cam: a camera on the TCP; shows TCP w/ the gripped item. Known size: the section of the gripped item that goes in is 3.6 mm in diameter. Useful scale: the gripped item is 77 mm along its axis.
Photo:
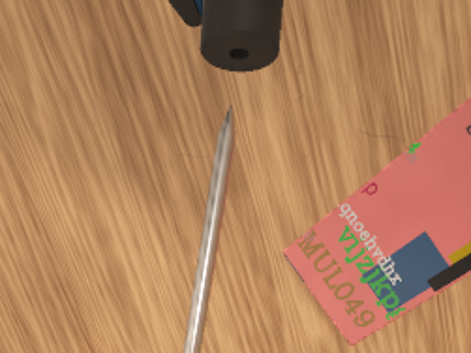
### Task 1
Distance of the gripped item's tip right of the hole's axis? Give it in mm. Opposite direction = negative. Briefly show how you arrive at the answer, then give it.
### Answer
Leading end at [231, 105], hole at [239, 53]
Gap along the axis ≈ 10.5 mm
Pushed straight in, it lands at [235, 43]
Its miss has a component of 4.1 px left
Scale that way ≈ 5.31 px/mm
Offset = 4.1 / 5.31 = 0.8 mm
Answer: -0.8
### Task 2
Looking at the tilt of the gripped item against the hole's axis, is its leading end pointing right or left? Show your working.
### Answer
Leading end at [231, 105]
30 mm back along its center line: [205, 269]
If it were straight, that would be at [219, 270]
The difference has a component of 14.3 px left
At about 5.02 px/mm, that's 14.3 / 5.02 = 2.8 mm
Its rear end leans asin(2.8 / 30) = 5° that way, so its leading end points right
Answer: Right
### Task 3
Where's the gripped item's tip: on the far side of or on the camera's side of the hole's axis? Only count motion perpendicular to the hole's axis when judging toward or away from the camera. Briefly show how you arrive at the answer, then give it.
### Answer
Leading end at [231, 105], hole at [239, 53]
Gap along the axis ≈ 10.5 mm
Pushed straight in, it lands at [235, 43]
Its miss has a component of 10.3 px towards the camera
Scale that way ≈ 2.78 px/mm
Offset = 10.3 / 2.78 = 3.7 mm
Answer: Camera's side
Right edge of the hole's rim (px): [249, 54]
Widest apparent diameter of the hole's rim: 21 px
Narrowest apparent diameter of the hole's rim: 11 px
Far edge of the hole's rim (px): [238, 59]
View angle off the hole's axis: 65°
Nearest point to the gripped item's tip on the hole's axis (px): [234, 114]
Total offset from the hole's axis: 3.8 mm
